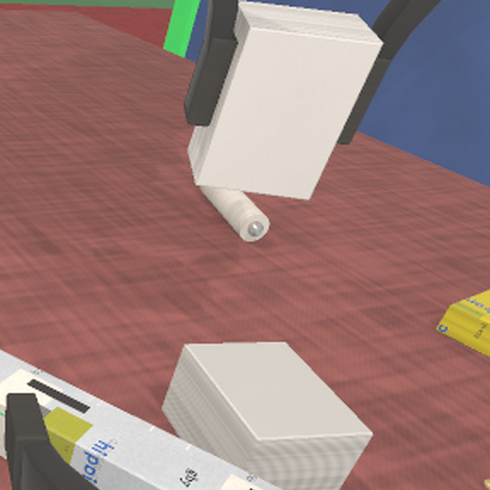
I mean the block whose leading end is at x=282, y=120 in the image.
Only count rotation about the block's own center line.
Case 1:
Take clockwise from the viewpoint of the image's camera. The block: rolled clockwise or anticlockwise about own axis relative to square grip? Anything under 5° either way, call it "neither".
neither

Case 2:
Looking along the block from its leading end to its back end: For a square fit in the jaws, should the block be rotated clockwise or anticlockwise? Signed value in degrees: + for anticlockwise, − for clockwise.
0
